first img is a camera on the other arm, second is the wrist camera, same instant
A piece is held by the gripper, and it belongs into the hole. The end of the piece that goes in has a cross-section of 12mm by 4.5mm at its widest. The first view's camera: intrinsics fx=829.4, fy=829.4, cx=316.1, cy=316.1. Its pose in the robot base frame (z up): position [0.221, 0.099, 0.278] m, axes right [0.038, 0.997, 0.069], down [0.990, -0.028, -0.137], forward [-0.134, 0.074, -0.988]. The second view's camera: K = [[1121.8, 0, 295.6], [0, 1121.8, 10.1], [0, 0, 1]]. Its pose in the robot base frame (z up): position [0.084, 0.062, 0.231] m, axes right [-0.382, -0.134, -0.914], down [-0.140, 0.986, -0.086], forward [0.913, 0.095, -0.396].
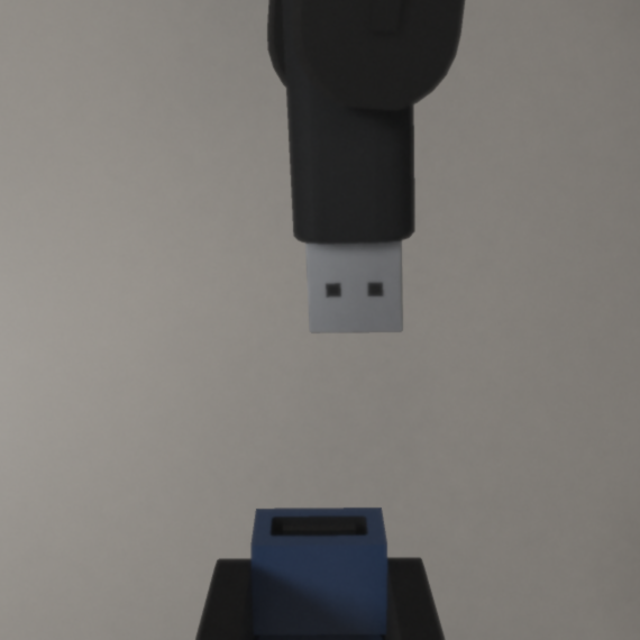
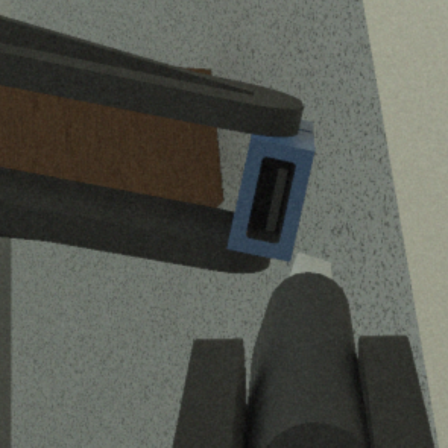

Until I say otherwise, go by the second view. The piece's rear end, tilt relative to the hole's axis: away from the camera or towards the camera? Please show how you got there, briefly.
If it were straight, the piece would be seen about 20° from end-on
It's seen about 18° from end-on
Its rear end leans 20 - 18 = 2° towards the camera, so its tip points away from the camera
Answer: Towards

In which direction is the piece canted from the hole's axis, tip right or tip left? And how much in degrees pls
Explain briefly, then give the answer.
Tip at [300, 301]
30 mm back along its center line: [302, 397]
If it were straight, that would be at [300, 406]
The difference has a component of 1.3 px right
At about 9.99 px/mm, that's 1.3 / 9.99 = 0.1 mm
Its rear end leans asin(0.1 / 30) = 0° that way
Answer: 0 degrees

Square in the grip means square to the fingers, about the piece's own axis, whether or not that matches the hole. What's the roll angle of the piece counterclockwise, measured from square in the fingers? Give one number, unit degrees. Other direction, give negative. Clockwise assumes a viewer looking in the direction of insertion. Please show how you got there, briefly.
Across its tip, its midline runs from [283, 295] to [316, 306]
Square in the fingers, that would run from [282, 301] to [317, 300]
So it's rolled about 19° clockwise
Answer: -19

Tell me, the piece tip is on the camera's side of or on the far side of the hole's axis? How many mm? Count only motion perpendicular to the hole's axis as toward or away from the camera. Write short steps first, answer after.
The second view: tip at [300, 301], hole at [270, 200]
The first view: tip at [356, 328], hole at [318, 525]
Let g be the gap along the axis, d the offset away from the second view's camera, and s the offset to the right in the second view
s ≈ 4.6 mm
In the second view it looks 12.2 mm out along the axis: 0.26 g + 0.96 d - 0.05 s = 12.2
In the first view it looks 24.9 mm out along the axis: 0.87 g + 0.08 d + 0.48 s = 24.9
Solving: g = 25.5 mm, d = 6.0 mm
Answer: Far side, 6.0 mm

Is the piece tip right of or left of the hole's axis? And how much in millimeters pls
Right, 4.6 mm

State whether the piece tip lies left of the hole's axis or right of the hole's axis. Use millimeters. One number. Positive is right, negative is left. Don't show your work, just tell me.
4.6

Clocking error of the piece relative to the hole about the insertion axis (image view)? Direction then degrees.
CW 6 deg

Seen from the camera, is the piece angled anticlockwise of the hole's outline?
No
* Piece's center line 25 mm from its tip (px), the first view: [350, 132]
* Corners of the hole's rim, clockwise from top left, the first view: [271, 516], [366, 515], [368, 535], [269, 536]
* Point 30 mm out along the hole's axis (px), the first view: [317, 304]
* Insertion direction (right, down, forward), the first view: [0.01, 0.97, 0.26]
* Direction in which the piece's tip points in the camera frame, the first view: [0.04, 0.96, 0.26]
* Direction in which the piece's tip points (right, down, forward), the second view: [0.00, -0.06, 1.00]
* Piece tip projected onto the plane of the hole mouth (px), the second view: [300, 240]
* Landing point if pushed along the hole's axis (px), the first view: [355, 505]
